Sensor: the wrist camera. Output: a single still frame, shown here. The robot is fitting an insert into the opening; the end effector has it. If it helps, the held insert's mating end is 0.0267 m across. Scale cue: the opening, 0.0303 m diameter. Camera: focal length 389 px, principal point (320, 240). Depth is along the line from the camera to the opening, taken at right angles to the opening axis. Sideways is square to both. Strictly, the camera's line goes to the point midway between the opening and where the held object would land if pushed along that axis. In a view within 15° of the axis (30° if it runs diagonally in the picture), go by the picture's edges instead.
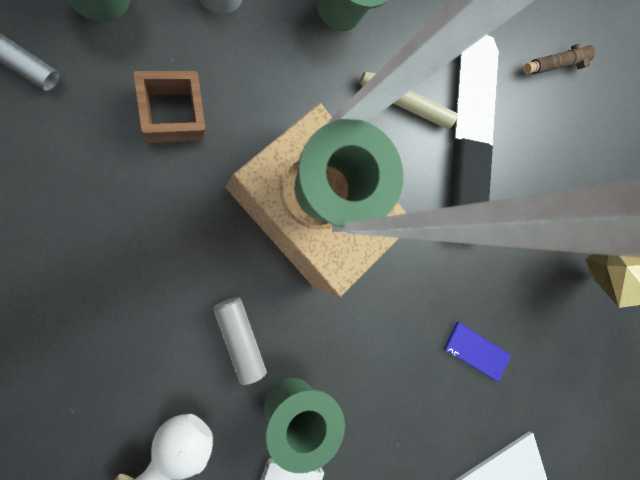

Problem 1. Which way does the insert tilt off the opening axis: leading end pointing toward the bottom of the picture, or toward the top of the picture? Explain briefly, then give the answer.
Leading end at (326, 188)
30 mm back along its center line: (351, 174)
If it were straight, that would be at (355, 176)
The difference has a component of 3.8 px toward the top of the picture
At about 3.04 px/mm, that's 3.8 / 3.04 = 1.2 mm
Its tail end leans asin(1.2 / 30) = 2° that way, so its leading end points toward the bottom of the picture
Answer: Down
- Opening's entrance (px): (318, 189)
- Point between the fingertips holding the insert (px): (340, 178)
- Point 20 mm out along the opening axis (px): (334, 182)
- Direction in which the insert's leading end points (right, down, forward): [-0.26, 0.03, 0.96]
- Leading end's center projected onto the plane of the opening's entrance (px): (319, 191)
